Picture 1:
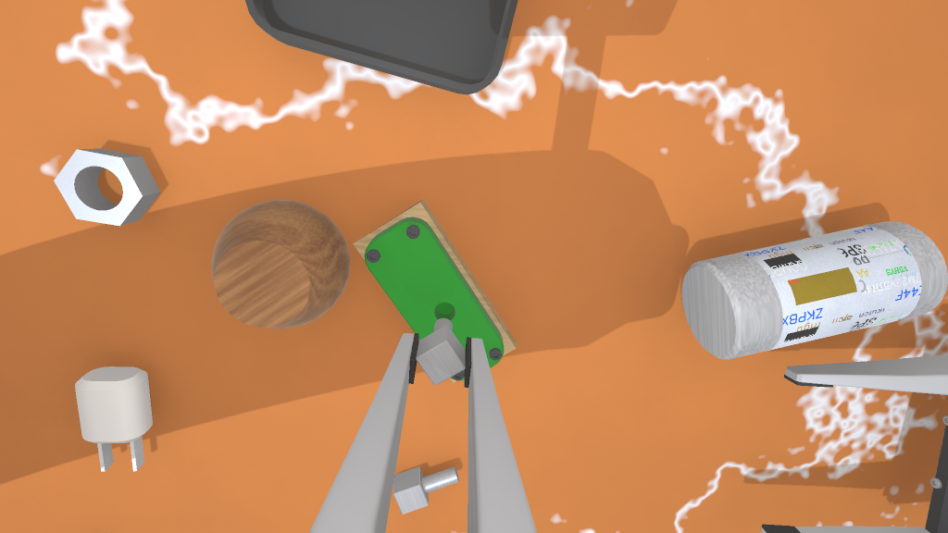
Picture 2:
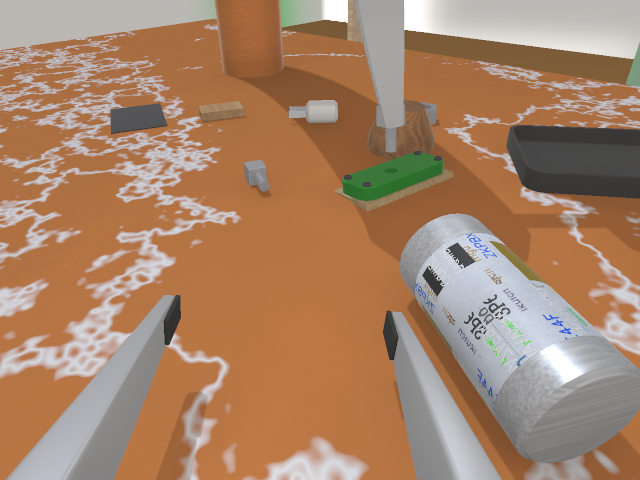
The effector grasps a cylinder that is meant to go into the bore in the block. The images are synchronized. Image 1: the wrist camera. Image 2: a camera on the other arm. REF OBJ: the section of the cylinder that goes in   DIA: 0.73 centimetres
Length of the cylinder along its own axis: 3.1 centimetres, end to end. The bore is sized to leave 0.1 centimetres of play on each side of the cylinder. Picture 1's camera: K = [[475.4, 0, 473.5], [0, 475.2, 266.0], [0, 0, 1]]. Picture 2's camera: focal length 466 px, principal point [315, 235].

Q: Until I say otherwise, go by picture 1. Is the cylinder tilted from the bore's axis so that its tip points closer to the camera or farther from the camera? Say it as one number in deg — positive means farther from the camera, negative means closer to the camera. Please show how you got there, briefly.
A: Tip at [443, 326]
30 mm back along its center line: [440, 363]
If it were straight, that would be at [440, 364]
The difference has a component of 0.9 px closer to the camera
At about 2.55 px/mm, that's 0.9 / 2.55 = 0.4 mm
Its tail end leans asin(0.4 / 30) = 1° that way, so its tip points farther from the camera
Answer: 1
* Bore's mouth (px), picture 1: [444, 312]
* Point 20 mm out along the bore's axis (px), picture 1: [443, 332]
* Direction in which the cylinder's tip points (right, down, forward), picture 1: [-0.03, -0.31, 0.95]
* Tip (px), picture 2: [390, 150]
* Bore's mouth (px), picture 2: [391, 170]
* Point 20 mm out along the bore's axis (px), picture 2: [390, 142]
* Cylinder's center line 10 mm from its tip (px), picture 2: [390, 136]
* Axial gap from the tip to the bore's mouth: 14.1 mm
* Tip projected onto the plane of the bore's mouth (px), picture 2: [391, 170]
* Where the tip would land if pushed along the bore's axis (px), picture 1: [444, 312]
